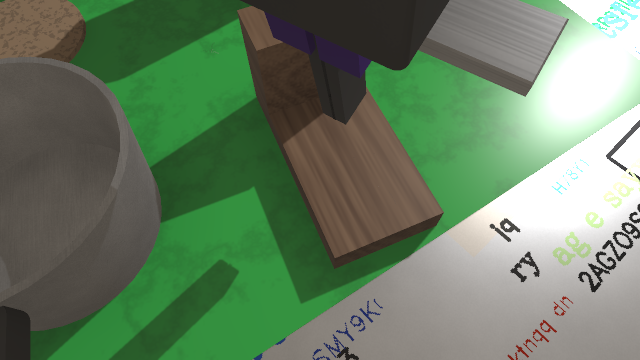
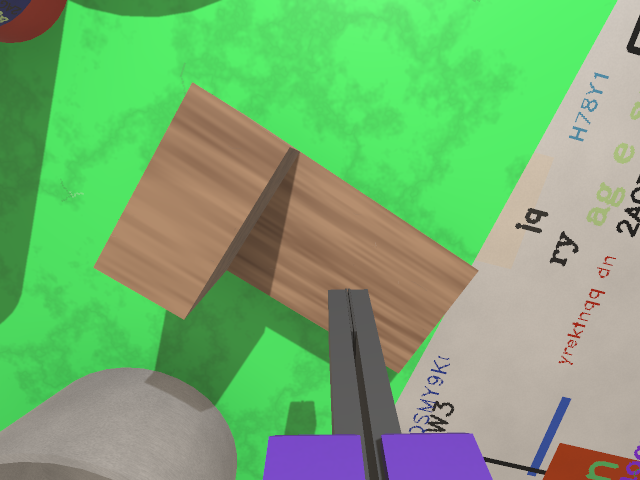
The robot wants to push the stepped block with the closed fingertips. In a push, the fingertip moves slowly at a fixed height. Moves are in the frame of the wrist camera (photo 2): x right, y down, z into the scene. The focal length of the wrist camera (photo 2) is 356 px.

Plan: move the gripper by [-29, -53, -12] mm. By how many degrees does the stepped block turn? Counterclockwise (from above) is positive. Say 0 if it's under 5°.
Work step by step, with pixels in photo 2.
The push goes from [347, 312] to [246, 129].
In photo 2, it goes mostly up.
The center of mass is at [286, 231]. Projected to the push's height, it's at [274, 255].
The push's line passes right of the center of mass.
Pushing up, right of the center of mass, turns it counterclockwise.
Answer: 16

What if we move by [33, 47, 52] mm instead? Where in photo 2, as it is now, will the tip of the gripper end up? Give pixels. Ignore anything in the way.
[410, 392]

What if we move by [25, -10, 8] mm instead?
[420, 278]

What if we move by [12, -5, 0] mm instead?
[384, 297]

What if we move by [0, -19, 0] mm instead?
[347, 251]
